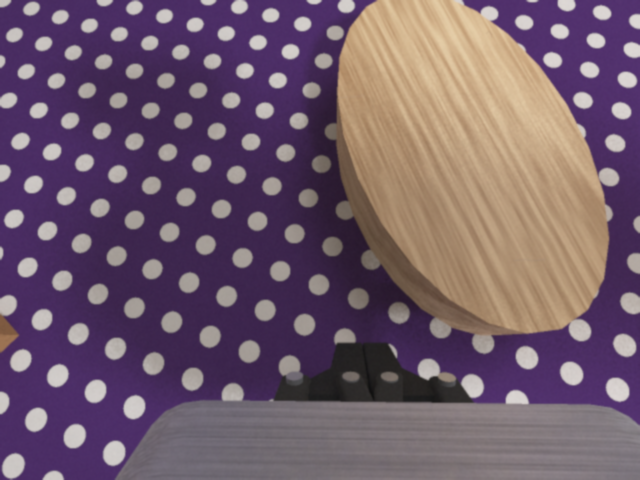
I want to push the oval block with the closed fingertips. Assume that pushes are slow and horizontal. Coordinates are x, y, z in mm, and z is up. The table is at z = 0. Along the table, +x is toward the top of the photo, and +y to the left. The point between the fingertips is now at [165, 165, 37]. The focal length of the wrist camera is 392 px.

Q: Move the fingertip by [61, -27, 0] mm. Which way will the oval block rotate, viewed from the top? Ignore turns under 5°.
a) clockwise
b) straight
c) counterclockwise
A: b
